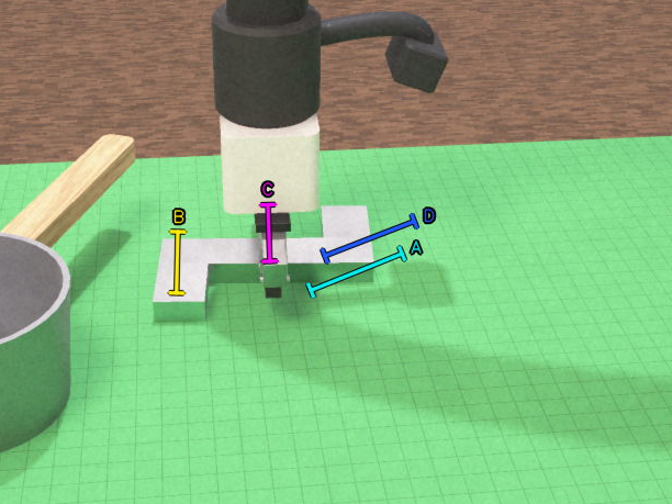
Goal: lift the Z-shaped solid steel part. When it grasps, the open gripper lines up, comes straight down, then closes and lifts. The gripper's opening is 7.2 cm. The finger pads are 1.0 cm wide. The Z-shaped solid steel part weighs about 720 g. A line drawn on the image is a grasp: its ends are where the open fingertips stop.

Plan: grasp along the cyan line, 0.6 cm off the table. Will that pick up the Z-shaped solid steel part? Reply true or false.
false
